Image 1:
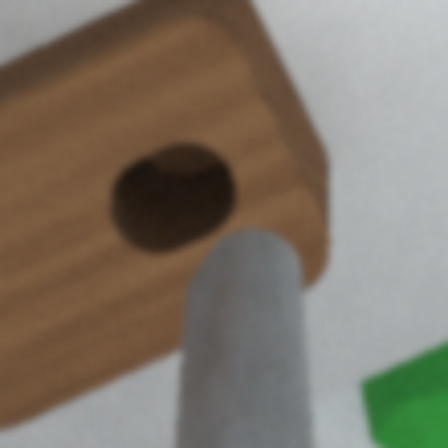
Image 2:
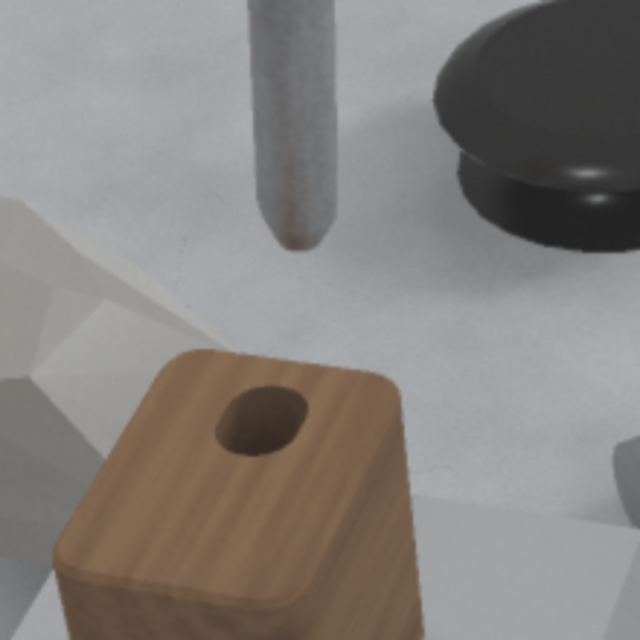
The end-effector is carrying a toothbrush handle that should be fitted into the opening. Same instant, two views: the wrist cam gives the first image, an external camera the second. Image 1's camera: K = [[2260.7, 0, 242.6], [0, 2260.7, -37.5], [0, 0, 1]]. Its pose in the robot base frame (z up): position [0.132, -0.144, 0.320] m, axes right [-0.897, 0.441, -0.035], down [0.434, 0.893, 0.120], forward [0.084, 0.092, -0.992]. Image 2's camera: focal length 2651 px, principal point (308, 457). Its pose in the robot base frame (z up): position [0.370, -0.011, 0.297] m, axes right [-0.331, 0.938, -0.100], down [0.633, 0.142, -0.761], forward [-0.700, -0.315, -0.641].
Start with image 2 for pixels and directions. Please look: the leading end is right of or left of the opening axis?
right
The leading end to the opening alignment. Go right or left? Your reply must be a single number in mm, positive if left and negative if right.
6.6
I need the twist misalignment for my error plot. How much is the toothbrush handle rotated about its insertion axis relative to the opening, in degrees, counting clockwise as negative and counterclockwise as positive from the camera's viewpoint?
32°
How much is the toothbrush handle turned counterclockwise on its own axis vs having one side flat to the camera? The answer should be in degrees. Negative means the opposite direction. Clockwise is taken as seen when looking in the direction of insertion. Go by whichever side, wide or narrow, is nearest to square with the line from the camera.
11
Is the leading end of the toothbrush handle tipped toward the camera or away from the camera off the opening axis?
away
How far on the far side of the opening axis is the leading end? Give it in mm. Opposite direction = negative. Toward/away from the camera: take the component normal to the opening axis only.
3.5
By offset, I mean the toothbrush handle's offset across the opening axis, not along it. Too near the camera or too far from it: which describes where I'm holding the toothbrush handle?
Too far from it.
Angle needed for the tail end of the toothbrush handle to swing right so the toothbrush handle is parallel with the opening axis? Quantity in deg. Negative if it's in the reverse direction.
-4
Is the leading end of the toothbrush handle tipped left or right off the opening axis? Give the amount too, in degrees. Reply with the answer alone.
left, 4°
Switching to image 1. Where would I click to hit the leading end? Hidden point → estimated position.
(243, 273)
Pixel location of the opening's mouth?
(172, 198)
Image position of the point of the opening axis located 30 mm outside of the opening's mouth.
(147, 282)
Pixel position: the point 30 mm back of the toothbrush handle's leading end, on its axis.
(243, 414)
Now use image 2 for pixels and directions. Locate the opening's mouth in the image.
(261, 420)
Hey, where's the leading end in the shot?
(298, 233)
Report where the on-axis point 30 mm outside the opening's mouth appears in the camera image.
(229, 195)
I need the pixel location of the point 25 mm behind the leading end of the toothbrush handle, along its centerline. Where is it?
(291, 31)
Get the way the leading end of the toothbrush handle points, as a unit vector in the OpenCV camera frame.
[0.02, 0.75, 0.67]
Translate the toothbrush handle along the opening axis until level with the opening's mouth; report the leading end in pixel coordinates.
(318, 392)
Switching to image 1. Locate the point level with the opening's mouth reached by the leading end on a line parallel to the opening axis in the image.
(251, 214)
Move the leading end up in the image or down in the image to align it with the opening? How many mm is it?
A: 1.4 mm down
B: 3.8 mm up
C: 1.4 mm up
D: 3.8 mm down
C
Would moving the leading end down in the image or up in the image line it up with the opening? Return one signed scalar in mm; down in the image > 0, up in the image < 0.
-1.4
